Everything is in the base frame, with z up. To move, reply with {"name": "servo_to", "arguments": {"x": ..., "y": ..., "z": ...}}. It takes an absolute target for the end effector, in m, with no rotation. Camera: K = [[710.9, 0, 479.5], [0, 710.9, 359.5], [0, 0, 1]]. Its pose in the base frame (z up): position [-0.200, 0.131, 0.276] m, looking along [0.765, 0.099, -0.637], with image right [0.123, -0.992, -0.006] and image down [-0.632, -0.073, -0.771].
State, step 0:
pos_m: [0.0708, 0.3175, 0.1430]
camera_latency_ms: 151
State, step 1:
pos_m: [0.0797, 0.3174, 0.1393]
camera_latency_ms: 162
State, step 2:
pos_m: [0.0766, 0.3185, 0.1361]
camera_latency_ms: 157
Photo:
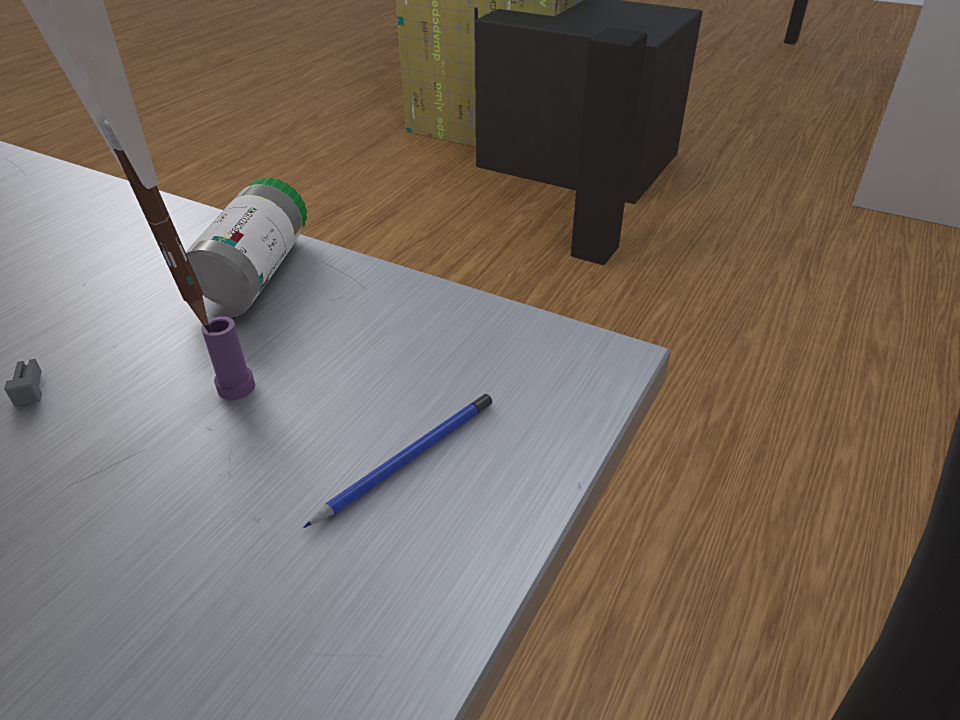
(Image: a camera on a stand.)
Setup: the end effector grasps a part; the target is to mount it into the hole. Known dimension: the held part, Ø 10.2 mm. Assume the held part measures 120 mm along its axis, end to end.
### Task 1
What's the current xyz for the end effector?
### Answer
[0.0766, 0.3185, 0.1361]

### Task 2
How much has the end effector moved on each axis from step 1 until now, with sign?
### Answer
[-0.0031, 0.0011, -0.0032]

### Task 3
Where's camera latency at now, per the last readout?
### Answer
157 ms

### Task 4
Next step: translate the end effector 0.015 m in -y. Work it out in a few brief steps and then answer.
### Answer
Now at [0.0766, 0.3185, 0.1361]
Move by [0.0000, -0.0150, 0.0000]
x: 0.0766 + 0.0000 = 0.0766
y: 0.3185 - 0.0150 = 0.3035
z: 0.1361 + 0.0000 = 0.1361
Final answer: {"name": "servo_to", "arguments": {"x": 0.0766, "y": 0.3035, "z": 0.1361}}
